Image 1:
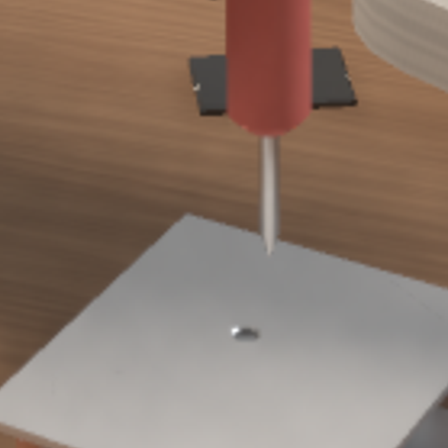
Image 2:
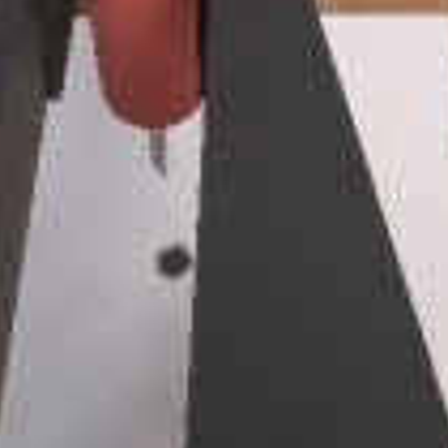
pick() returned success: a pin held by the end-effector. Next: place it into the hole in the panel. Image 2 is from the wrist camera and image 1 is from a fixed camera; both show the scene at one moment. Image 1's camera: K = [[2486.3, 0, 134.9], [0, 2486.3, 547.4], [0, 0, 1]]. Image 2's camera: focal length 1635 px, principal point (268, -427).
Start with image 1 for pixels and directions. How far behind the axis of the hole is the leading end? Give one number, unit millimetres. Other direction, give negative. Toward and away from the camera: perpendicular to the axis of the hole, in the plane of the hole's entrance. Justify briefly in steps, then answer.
Image 1: leading end at (269, 255), hole at (246, 333)
Image 2: leading end at (166, 176), hole at (173, 260)
Let g be the gap along the axis, d the offset away from image 1's camera, and s the offset to the right in image 1
s ≈ 3.0 mm
In image 1 it looks 10.3 mm out along the axis: 0.83 g + 0.56 d = 10.3
In image 2 it looks 0.5 mm across the axis (right is positive): -0.96 d - 0.29 s = 0.5
Solving: g = 13.4 mm, d = -1.4 mm
Answer: -1.4

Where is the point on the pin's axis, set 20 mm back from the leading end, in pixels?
(269, 122)

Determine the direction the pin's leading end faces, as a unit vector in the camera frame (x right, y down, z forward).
[0.04, 0.77, 0.64]

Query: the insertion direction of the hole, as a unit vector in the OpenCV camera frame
[0.02, 0.77, 0.63]

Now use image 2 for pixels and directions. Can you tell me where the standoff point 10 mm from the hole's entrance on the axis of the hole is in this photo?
(167, 221)

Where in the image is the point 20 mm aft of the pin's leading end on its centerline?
(156, 84)

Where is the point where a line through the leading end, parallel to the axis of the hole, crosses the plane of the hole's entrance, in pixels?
(173, 229)

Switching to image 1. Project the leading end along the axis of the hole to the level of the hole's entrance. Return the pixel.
(268, 339)

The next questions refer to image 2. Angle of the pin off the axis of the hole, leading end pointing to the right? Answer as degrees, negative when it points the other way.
-1
